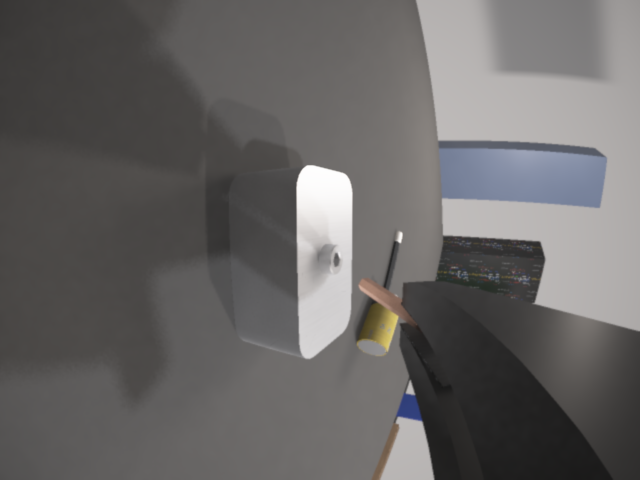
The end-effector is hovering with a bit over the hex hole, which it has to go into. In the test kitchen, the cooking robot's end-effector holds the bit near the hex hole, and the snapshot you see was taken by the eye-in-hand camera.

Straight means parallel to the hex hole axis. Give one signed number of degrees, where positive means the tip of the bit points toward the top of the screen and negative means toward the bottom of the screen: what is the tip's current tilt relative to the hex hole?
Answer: 18.1

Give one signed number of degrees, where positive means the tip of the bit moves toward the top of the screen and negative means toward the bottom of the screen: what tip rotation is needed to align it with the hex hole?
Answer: -18.1

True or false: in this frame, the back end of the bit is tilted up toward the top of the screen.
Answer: False

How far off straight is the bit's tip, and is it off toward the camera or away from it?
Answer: 29.4°, away from the camera

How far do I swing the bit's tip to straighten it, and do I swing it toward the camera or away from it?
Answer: 29.4°, toward the camera

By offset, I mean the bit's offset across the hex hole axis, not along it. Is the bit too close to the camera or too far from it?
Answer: Too far

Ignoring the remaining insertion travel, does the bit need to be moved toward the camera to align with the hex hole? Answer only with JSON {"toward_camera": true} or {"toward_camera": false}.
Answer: {"toward_camera": true}

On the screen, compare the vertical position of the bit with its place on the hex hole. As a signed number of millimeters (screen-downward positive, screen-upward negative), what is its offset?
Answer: +7.7 mm

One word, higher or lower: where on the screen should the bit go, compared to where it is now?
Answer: higher

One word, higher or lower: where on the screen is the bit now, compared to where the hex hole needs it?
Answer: lower
